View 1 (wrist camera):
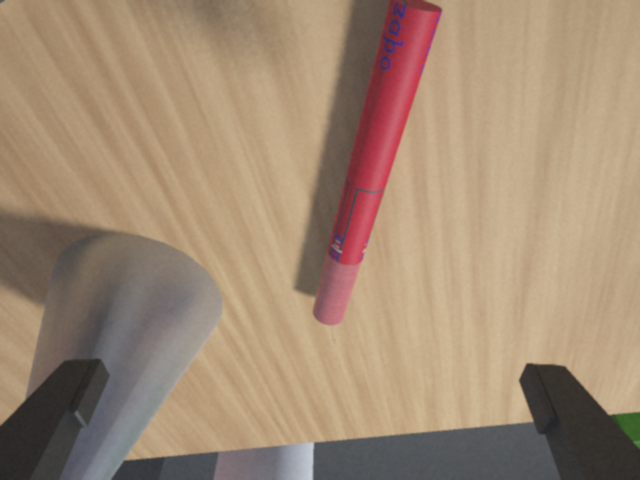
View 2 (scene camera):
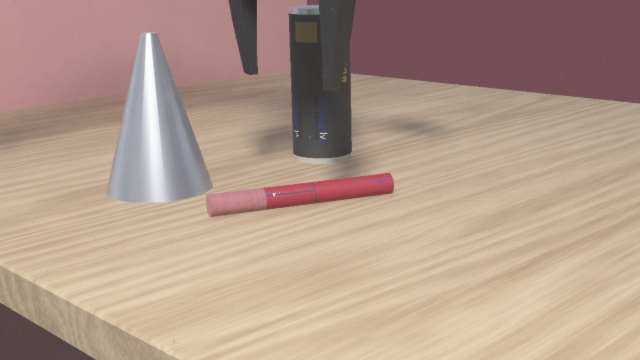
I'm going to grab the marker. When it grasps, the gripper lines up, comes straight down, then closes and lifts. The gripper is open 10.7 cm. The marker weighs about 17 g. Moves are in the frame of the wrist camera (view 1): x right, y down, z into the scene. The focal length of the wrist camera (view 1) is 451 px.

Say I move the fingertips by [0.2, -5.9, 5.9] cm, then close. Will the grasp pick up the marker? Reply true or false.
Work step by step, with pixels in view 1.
Open fingertips: [182, 173] and [458, 173]
Their height above the table: 0.6 cm
Way in: clear.
The fingers overlap it by 1.1 cm from their tips.
Width at the pads: 1.5 cm
Once gripped, the pads press on it head-on.
Weight: about 17 g
Center of mass: [361, 196], 0.9 cm horizontally from the middle of where it's gripped
The pads can hold that.
Answer: true

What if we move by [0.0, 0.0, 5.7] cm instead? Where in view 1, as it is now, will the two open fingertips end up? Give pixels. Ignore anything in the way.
[176, 325] and [455, 327]

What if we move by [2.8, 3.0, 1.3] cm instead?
[225, 457] and [601, 463]

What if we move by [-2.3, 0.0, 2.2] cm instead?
[66, 346] and [413, 349]
